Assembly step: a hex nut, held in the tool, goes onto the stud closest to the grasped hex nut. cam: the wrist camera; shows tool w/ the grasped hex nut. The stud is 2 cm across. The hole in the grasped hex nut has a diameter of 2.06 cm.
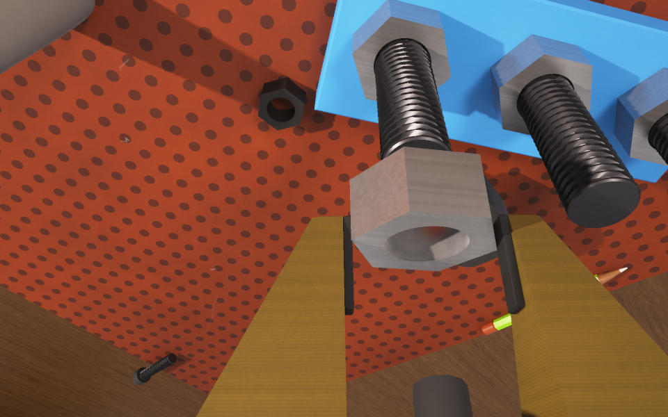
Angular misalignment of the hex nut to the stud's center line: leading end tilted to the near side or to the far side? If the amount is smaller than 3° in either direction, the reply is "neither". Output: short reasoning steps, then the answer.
Leading end at (419, 185)
10 mm back along its center line: (423, 219)
If it were straight, that would be at (423, 211)
The difference has a component of 9.2 px to the far side
At about 2.9 px/mm, that's 9.2 / 2.9 = 3.2 mm
Its rear end leans asin(3.2 / 10) = 19° that way, so its leading end points to the near side
Final answer: near side
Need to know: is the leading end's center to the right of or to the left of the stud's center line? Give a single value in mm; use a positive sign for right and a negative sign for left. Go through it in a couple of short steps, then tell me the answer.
Leading end at (419, 185), stud at (417, 167)
Gap along the axis ≈ 7.2 mm
Pushed straight on, it lands at (417, 168)
Its miss has a component of 0.7 px left
Scale that way ≈ 3.77 px/mm
Offset = 0.7 / 3.77 = 0.2 mm
Final answer: -0.2
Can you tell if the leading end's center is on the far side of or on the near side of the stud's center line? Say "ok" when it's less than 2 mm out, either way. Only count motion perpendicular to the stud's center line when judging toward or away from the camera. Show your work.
Leading end at (419, 185), stud at (417, 167)
Gap along the axis ≈ 7.2 mm
Pushed straight on, it lands at (417, 168)
Its miss has a component of 0.6 px to the far side
Scale that way ≈ 2.9 px/mm
Offset = 0.6 / 2.9 = 0.2 mm
Final answer: ok
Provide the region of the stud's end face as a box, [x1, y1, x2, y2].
[384, 139, 451, 192]
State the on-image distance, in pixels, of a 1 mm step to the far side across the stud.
2.9
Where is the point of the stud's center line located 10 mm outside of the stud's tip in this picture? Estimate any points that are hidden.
(421, 191)
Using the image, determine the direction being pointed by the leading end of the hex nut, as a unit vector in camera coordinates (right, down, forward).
[0.00, -0.88, 0.48]
